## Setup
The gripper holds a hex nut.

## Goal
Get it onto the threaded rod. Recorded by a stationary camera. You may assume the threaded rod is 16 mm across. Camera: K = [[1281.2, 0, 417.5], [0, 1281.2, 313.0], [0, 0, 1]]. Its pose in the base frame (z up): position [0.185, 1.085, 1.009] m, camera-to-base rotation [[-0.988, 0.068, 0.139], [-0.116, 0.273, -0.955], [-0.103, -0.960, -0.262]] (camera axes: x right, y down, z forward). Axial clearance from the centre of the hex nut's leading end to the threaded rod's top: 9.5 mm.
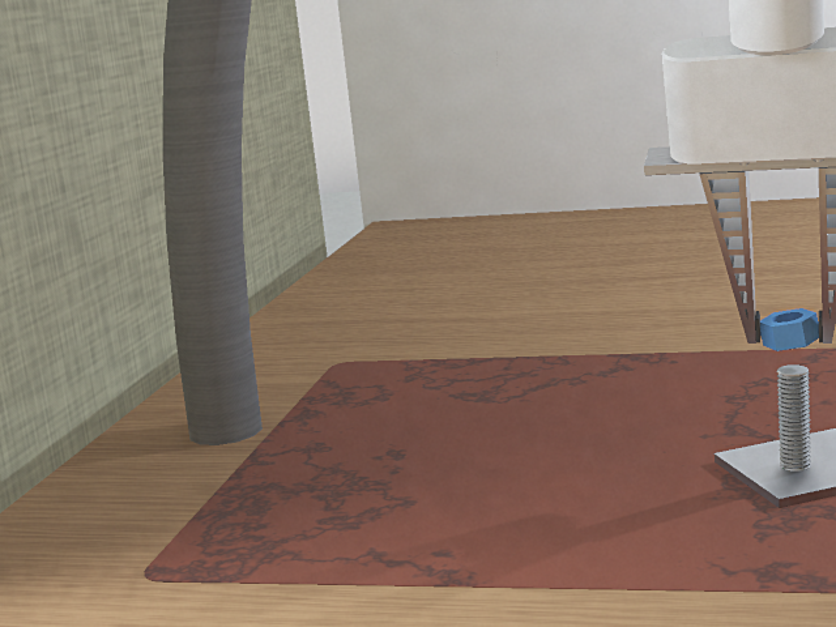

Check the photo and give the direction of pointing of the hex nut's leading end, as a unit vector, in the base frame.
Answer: [-0.14, 0.02, -0.99]
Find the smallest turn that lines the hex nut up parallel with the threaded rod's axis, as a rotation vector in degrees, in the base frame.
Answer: [-1, -8, 0]
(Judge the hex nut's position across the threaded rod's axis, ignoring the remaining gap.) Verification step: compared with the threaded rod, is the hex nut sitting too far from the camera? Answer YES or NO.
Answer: YES
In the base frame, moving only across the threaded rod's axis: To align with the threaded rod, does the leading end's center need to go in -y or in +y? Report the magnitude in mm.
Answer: +y, 17.1 mm
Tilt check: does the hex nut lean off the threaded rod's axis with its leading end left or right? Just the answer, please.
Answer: right
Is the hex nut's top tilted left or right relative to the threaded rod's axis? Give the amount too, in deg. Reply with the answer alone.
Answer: left, 8.3°
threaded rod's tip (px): [792, 369]
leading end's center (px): [791, 341]
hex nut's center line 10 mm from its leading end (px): [788, 323]
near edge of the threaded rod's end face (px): [792, 374]
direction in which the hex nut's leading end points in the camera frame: [0.24, 0.95, 0.22]
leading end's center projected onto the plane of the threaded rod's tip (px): [792, 358]
